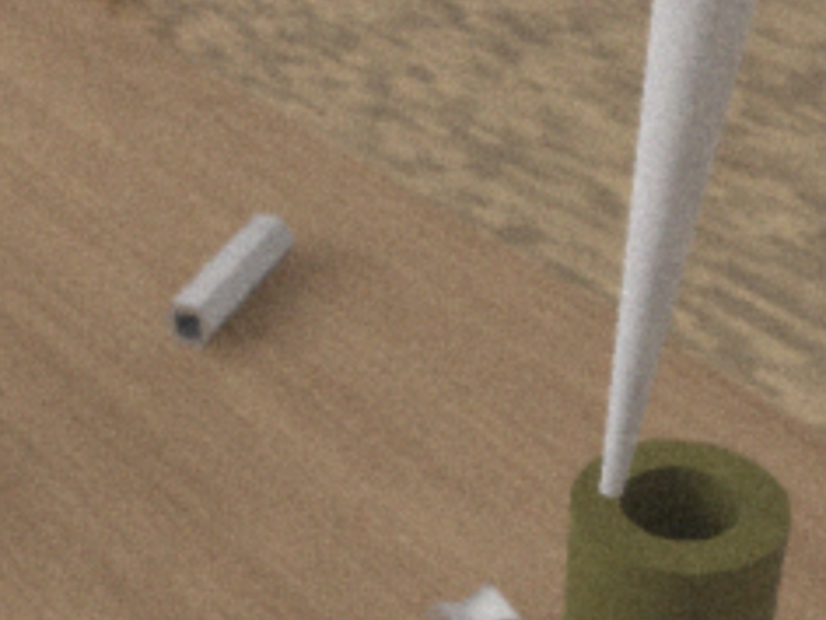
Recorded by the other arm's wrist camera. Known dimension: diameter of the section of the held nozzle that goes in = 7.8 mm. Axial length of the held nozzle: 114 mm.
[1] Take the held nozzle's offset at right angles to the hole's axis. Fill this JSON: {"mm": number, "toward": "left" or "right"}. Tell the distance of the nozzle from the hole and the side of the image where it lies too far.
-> {"mm": 4.7, "toward": "left"}

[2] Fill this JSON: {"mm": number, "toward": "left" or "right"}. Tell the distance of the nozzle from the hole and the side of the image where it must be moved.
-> {"mm": 4.7, "toward": "right"}

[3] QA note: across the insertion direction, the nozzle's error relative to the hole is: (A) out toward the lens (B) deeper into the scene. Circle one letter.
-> A

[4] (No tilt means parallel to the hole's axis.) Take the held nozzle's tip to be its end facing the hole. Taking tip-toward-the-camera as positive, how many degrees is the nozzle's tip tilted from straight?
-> 5 degrees

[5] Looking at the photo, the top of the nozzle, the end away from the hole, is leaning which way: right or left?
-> right
